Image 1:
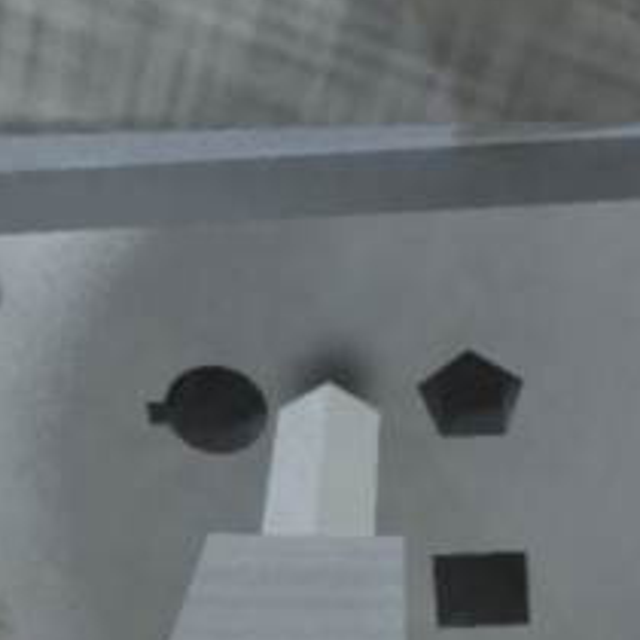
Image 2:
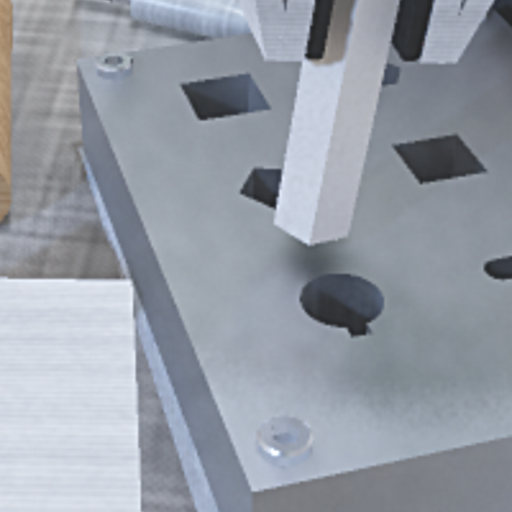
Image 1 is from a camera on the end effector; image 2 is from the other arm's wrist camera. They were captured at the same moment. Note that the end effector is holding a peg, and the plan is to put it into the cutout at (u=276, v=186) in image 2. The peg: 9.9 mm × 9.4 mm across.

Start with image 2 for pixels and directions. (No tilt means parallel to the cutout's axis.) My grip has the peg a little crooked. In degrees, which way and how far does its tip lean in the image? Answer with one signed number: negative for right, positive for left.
7°

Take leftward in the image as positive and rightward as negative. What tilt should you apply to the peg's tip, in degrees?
-7°

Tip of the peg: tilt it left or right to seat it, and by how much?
Right by 7°

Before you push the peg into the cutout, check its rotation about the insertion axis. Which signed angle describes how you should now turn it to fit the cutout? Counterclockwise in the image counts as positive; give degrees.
+5°

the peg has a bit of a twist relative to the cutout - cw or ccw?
cw

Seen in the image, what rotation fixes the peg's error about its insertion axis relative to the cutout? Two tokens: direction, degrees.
anticlockwise 5

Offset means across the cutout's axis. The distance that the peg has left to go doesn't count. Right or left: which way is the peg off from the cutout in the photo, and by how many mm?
Right, 5.0 mm

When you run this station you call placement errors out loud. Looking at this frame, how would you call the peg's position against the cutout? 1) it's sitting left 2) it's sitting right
2

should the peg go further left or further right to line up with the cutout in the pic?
further left

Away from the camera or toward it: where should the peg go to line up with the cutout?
Away from it

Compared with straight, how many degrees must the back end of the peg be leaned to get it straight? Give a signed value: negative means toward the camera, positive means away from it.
-3°

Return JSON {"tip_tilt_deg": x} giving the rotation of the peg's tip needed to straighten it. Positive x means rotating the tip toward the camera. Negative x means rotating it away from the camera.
{"tip_tilt_deg": -3}

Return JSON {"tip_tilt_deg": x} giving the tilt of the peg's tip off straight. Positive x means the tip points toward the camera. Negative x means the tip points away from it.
{"tip_tilt_deg": 3}
